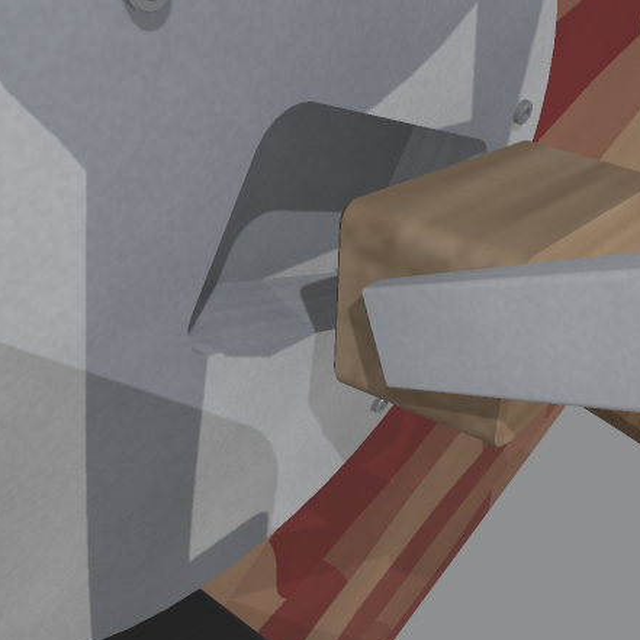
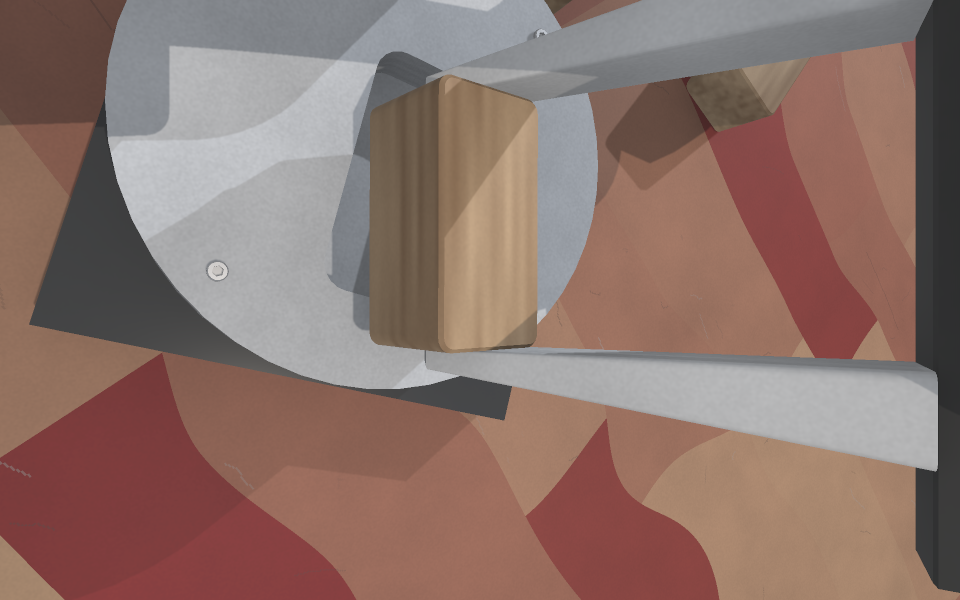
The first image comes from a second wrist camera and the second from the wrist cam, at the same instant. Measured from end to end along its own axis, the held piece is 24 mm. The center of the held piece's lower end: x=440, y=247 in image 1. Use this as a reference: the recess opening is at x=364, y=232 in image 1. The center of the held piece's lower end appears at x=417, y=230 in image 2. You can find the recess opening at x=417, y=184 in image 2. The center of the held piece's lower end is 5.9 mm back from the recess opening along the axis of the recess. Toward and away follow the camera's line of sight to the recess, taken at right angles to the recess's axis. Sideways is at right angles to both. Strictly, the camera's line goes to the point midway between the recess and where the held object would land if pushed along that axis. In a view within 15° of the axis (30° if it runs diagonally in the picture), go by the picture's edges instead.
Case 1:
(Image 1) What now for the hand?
Tilt the held piece's back end 12° down in the image and 7° away from the camera, pivoting on its leading end. Twist it 15° clockwise, as seen from its back end. Shift the held piece 3.9 mm down in the image and 10.7 mm towards the camera. Then guide it straight in.
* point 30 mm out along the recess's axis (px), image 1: x=551, y=351
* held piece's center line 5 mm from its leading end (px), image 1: x=470, y=257
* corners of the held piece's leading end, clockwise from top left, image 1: x=340, y=206, x=526, y=141, x=507, y=274, x=333, y=380
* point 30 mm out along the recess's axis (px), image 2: x=477, y=154
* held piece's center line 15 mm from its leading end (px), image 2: x=461, y=223
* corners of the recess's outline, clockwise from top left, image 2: x=383, y=41, x=502, y=99, x=449, y=319, x=317, y=282
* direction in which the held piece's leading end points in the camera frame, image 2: [-0.66, 0.00, 0.75]
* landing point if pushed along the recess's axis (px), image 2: x=408, y=232
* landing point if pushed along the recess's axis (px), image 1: x=407, y=226
